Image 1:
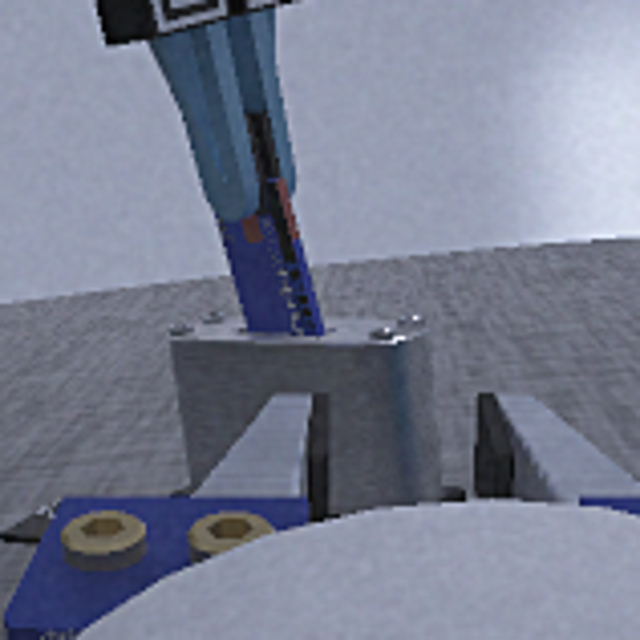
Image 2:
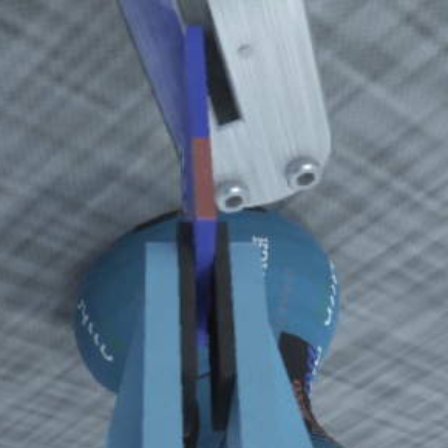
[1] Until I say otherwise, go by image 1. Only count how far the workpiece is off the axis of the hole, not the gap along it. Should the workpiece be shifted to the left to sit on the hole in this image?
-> Yes
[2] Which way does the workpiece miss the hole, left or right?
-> right
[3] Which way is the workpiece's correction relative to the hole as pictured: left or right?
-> Left
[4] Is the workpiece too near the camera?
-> Yes
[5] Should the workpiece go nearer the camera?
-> No
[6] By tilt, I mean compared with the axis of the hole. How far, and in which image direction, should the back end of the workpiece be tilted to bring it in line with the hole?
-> 8° to the right
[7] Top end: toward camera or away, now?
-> toward
